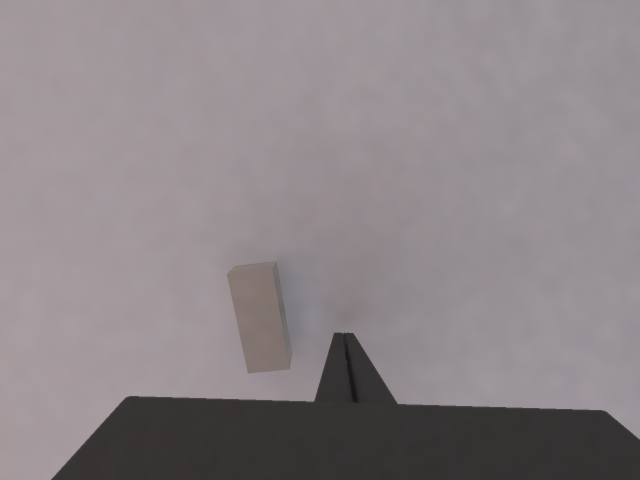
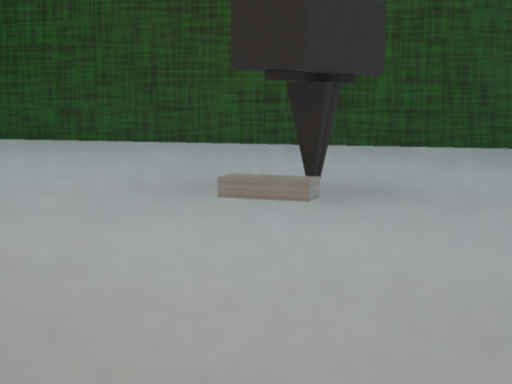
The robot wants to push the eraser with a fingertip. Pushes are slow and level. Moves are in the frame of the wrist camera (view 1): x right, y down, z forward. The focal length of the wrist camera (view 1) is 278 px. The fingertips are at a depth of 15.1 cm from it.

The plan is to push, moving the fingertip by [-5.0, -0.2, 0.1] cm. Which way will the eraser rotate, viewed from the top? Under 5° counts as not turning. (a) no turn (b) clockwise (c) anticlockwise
b
